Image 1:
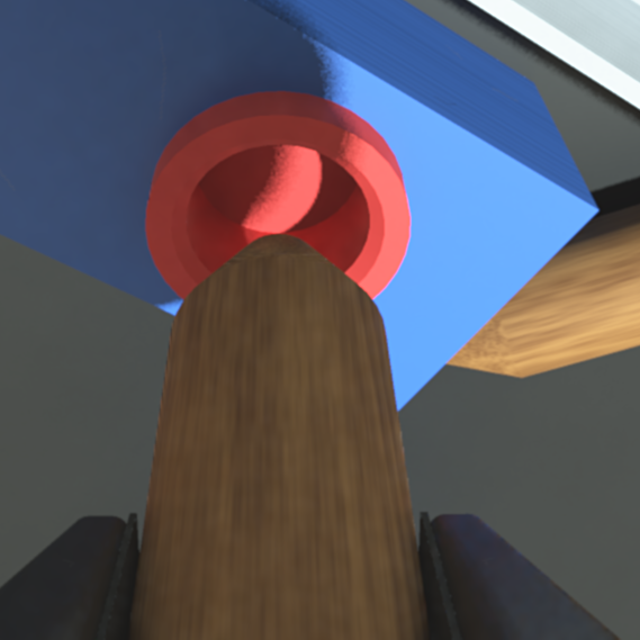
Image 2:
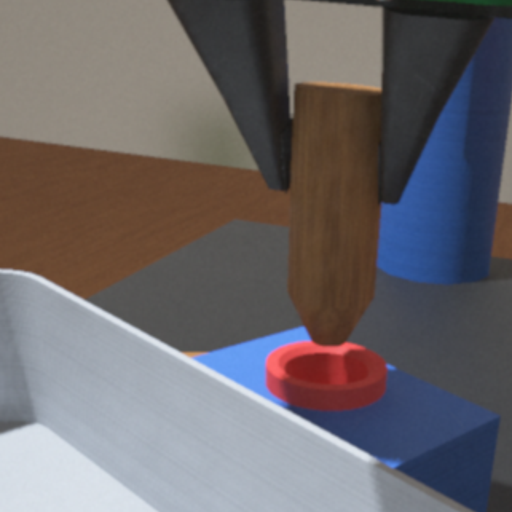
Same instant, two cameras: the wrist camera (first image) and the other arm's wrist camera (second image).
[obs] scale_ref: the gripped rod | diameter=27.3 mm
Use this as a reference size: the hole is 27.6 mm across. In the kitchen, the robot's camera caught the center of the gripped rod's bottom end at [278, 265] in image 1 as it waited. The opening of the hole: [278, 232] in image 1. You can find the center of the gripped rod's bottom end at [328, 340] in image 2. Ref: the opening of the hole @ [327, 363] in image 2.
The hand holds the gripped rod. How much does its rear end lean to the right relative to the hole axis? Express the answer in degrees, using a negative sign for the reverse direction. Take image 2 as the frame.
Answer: 0
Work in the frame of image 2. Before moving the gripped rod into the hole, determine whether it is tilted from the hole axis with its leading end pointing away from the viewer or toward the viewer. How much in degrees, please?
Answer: 0 deg
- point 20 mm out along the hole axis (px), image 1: [278, 321]
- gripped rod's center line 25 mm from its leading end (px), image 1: [278, 393]
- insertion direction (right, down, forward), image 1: [0.00, -0.58, 0.82]
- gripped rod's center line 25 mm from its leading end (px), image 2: [332, 265]
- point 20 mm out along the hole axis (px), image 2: [330, 305]
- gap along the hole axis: 8 mm
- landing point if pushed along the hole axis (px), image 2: [327, 363]
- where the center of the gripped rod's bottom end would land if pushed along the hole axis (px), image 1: [278, 232]
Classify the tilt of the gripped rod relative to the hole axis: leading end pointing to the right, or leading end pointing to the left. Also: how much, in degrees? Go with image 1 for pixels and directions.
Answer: 0 deg
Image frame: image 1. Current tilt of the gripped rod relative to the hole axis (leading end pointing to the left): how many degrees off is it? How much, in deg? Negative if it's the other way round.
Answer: 0
